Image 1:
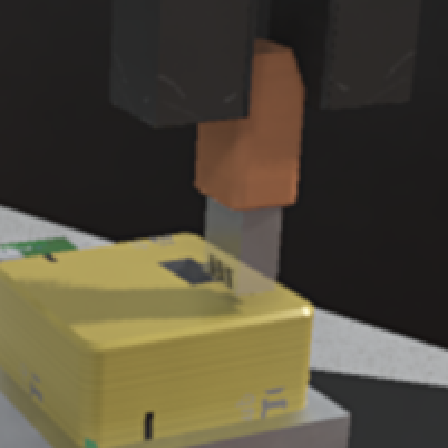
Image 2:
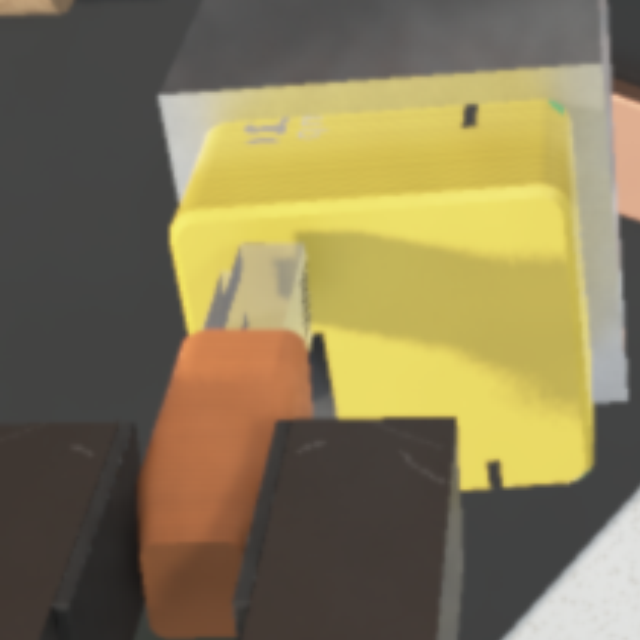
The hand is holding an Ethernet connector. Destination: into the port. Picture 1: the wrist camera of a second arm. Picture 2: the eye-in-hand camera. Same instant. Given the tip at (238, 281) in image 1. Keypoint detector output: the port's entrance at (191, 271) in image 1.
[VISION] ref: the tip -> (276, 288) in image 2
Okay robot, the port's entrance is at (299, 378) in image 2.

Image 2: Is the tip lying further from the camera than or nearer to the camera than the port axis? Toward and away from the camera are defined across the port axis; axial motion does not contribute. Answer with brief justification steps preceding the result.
Image 2: tip at (276, 288), port at (299, 378)
Image 1: tip at (238, 281), port at (191, 271)
Let g be the gap along the axis, d the offset away from image 2's camera, and s the offset to the right in image 2
s ≈ -4.6 mm
In image 2 it looks -8.2 mm out along the axis: 0.65 g + 0.76 d + 0.01 s = -8.2
In image 1 it looks -1.2 mm out along the axis: 0.93 g + 0.35 d - 0.08 s = -1.2
Solving: g = 3.5 mm, d = -13.7 mm
Answer: Nearer
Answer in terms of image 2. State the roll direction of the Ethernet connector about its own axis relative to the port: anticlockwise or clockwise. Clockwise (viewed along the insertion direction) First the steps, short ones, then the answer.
Across its tip, its midline runs from (234, 289) to (319, 288)
Matched to the port, that would run from (234, 291) to (318, 285)
So it's rolled about 4° clockwise
Answer: Clockwise
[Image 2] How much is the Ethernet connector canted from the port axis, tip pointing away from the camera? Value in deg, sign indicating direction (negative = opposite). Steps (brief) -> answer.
If it were straight, the Ethernet connector would be seen about 38° from end-on
It's seen about 38° from end-on
Its back end leans 38 - 38 = 0°
Answer: 0
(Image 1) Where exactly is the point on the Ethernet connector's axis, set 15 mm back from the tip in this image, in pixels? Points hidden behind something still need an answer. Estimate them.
(244, 195)
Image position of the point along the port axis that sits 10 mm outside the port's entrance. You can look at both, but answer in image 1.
(194, 217)
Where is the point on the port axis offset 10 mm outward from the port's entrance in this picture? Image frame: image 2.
(284, 443)
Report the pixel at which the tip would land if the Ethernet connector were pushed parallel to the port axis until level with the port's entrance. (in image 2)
(282, 268)
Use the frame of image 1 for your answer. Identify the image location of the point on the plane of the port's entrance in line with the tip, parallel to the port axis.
(236, 301)
